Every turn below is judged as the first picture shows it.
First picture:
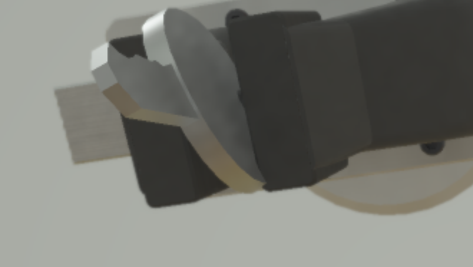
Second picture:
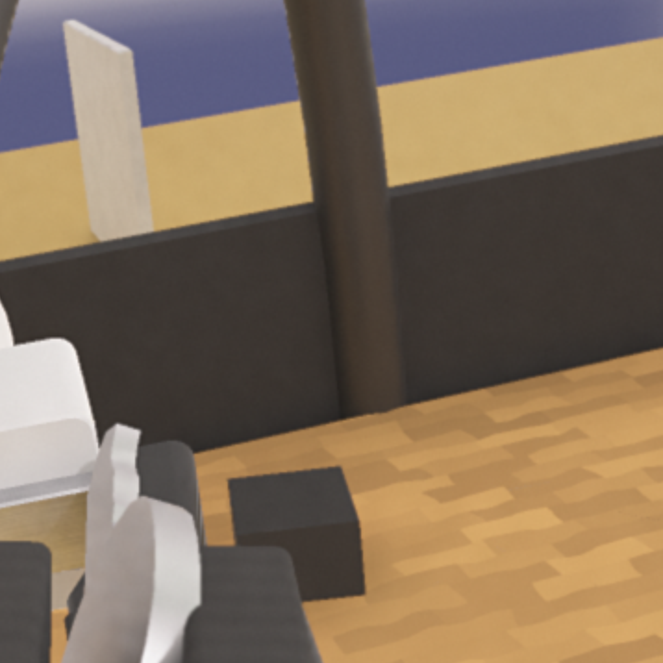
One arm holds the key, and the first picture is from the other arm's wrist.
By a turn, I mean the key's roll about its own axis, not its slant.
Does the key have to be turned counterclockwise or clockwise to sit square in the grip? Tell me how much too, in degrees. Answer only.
Clockwise, 19 degrees
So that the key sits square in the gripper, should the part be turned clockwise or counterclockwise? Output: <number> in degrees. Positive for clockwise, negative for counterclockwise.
+19
